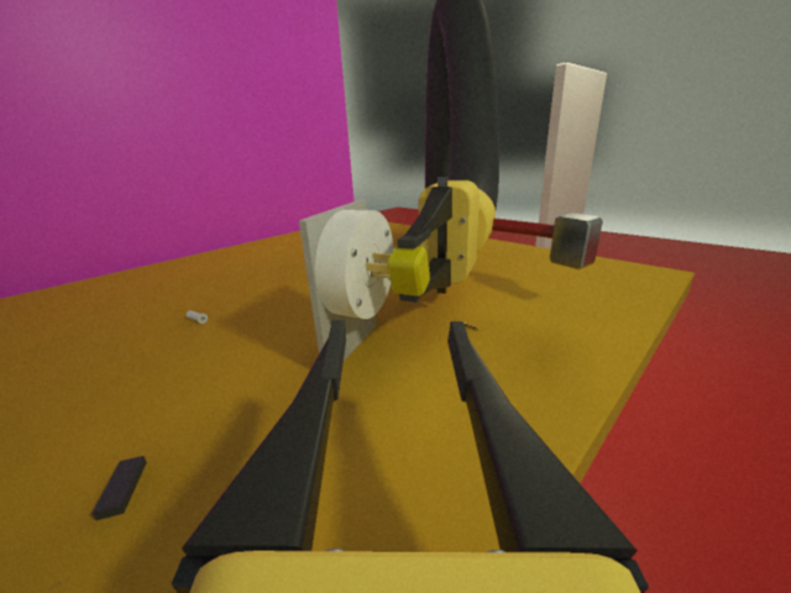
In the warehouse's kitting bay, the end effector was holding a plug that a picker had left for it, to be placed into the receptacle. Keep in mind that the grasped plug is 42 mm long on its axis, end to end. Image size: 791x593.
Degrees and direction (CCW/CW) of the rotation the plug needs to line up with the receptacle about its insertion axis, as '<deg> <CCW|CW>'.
17 CW
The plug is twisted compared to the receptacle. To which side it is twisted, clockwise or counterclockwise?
Counterclockwise
